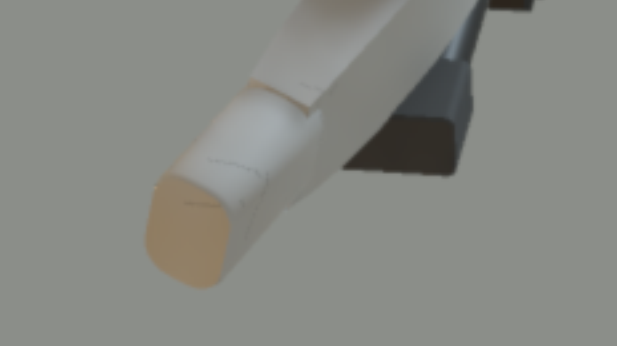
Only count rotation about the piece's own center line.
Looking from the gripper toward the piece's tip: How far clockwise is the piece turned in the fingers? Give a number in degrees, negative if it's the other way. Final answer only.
-15.6

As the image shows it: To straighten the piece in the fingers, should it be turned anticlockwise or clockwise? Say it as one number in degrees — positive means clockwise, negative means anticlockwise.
-15.6

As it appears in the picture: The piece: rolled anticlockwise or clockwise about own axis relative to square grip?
Clockwise
